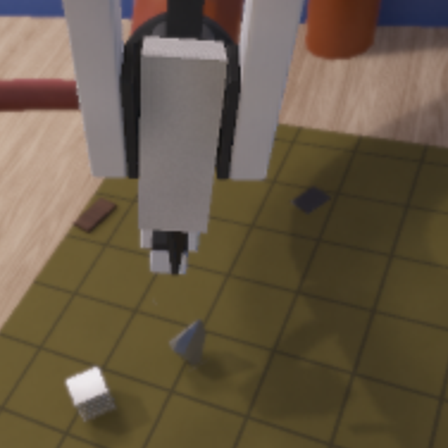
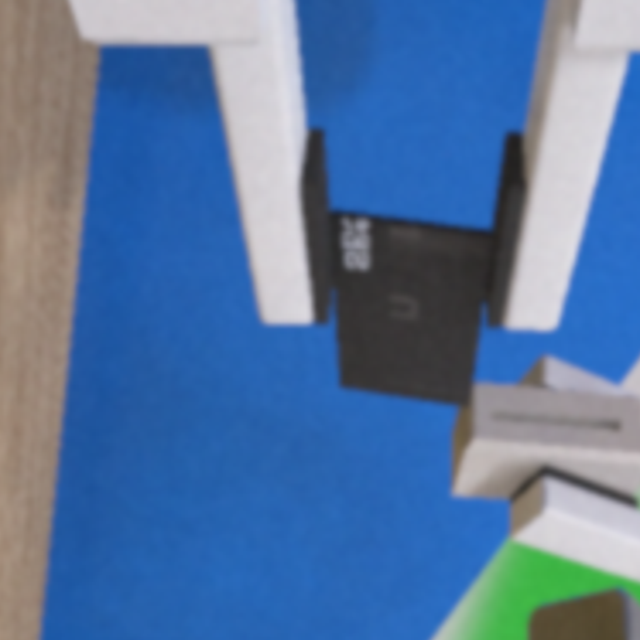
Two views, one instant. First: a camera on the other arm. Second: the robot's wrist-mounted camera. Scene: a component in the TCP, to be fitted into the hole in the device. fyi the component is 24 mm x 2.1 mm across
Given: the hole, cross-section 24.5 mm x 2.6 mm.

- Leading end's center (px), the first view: [170, 236]
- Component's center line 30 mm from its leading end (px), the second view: [410, 236]
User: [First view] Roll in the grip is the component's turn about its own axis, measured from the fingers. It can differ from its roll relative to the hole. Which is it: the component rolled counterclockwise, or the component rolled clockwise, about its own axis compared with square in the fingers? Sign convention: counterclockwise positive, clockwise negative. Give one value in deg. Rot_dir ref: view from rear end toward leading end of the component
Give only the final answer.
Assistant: -10.3
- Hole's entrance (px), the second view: [556, 419]
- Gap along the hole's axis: 2 mm
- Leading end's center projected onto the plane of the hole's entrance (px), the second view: [403, 403]
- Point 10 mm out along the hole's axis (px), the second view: [574, 381]
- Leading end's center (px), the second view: [404, 394]
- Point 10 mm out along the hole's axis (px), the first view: [174, 115]
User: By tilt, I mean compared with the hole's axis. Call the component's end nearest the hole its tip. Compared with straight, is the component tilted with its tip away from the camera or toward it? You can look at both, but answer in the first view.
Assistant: It's tilted with its tip toward the camera.
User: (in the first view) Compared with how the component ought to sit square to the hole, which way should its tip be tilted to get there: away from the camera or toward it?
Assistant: Away from the camera
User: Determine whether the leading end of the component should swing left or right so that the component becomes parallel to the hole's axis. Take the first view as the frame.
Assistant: Right
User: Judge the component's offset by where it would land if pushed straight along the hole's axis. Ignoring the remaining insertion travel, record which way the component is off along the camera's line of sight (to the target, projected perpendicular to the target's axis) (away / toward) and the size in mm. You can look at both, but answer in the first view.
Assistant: Away, 29 mm
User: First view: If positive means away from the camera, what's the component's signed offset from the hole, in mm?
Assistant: +29 mm
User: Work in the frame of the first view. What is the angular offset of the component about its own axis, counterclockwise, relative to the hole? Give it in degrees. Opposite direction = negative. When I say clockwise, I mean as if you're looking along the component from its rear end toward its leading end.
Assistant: -10.5
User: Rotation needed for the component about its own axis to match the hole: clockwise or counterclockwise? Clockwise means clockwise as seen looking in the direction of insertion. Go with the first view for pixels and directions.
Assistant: Counterclockwise
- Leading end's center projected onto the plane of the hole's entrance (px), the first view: [170, 241]
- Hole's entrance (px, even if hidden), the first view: [175, 130]
